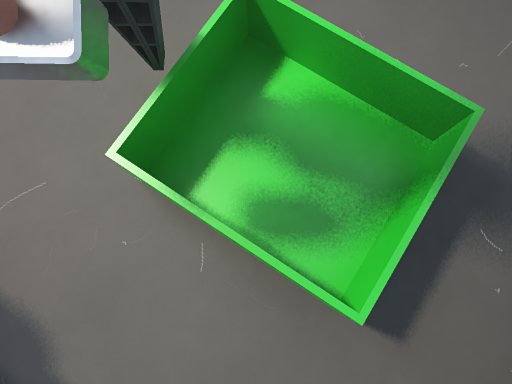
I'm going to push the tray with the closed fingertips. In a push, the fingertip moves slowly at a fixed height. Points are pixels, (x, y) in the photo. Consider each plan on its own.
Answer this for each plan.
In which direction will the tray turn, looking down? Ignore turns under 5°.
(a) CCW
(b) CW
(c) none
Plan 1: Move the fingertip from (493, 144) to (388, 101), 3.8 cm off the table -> a
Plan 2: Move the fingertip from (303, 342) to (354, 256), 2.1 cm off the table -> a
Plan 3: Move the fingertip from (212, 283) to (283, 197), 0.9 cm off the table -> a
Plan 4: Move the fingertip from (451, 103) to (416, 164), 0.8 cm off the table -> b
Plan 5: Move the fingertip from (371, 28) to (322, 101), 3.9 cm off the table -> c
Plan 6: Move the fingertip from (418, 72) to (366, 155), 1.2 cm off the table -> b
